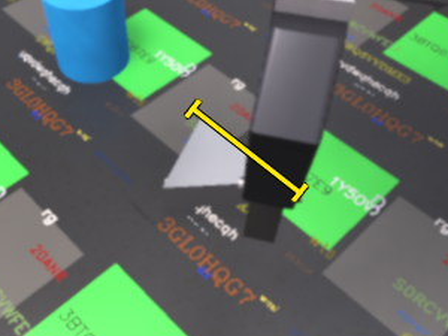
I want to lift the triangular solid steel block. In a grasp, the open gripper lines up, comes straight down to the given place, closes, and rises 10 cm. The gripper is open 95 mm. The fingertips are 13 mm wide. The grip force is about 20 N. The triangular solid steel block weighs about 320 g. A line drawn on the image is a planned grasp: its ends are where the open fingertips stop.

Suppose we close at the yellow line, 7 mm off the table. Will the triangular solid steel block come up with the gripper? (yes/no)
no
